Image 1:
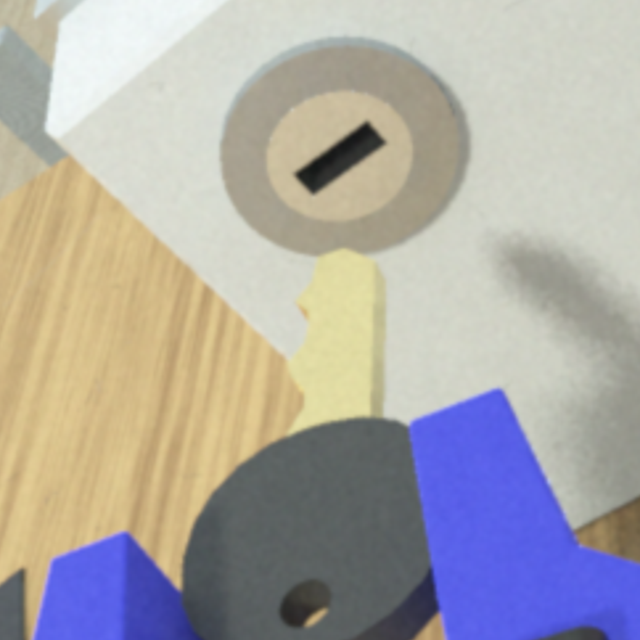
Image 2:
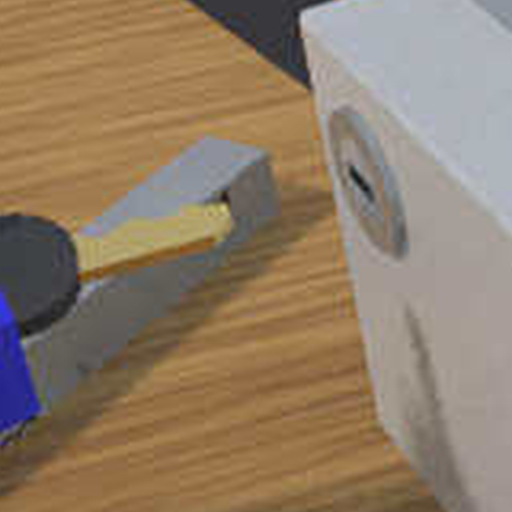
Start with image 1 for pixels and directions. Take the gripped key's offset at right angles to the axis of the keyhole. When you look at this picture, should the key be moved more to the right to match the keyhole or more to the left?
right

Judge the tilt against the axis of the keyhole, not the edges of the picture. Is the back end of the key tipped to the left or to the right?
left

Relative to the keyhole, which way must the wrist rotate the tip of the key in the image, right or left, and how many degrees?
Left, 7 degrees

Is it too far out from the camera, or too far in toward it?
Too far in toward the camera, 2 mm.

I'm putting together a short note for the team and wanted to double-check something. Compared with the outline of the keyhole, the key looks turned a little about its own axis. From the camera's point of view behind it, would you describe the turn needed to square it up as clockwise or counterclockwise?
Counterclockwise

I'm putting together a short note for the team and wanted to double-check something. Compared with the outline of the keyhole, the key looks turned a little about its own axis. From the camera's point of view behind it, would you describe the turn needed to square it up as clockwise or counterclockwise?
Counterclockwise

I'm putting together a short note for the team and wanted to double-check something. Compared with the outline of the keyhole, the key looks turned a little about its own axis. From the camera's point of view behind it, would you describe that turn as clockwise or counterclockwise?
Clockwise

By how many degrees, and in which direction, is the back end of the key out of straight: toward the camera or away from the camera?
3°, away from the camera

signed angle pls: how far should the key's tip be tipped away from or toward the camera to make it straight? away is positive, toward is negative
+3°
